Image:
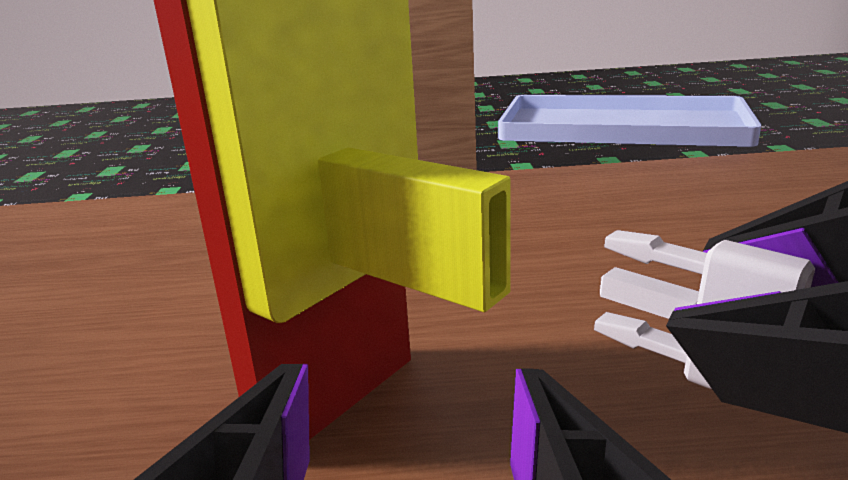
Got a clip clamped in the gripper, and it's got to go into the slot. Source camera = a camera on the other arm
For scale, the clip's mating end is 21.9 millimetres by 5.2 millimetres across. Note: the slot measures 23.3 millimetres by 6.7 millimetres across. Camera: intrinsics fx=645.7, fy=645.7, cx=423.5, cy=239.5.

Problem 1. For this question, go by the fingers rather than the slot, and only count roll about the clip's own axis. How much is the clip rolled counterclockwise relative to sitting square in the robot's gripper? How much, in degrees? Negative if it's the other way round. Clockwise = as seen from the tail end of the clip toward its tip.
-22
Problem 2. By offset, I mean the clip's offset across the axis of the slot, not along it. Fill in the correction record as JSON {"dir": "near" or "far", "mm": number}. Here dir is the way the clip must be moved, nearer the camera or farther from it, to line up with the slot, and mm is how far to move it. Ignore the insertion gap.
{"dir": "near", "mm": 3.0}
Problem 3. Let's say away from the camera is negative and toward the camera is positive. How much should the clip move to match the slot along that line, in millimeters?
+3.0 mm
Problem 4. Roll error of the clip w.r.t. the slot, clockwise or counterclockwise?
clockwise
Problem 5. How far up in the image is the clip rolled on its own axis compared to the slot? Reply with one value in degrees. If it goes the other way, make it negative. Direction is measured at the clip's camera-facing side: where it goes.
4
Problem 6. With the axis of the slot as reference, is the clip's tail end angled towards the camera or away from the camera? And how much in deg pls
towards, 2°
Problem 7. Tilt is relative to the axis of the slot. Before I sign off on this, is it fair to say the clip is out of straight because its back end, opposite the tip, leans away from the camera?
No
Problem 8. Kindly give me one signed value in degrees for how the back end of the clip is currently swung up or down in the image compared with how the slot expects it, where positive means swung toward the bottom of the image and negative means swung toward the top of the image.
+2°
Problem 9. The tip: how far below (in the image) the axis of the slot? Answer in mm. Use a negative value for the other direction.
1.4
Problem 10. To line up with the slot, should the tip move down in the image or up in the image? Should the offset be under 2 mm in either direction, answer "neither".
neither
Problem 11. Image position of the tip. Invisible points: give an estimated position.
(605, 281)
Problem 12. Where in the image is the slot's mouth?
(498, 245)
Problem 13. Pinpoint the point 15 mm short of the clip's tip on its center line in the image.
(683, 305)
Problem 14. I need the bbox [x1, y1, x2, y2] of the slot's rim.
[488, 190, 506, 298]
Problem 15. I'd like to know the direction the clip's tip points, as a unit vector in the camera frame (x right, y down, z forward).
[-0.76, -0.25, 0.60]
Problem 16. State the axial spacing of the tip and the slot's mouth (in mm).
23.0 mm
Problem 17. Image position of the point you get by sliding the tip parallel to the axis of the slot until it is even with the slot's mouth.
(502, 254)
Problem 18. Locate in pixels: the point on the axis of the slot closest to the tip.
(602, 272)
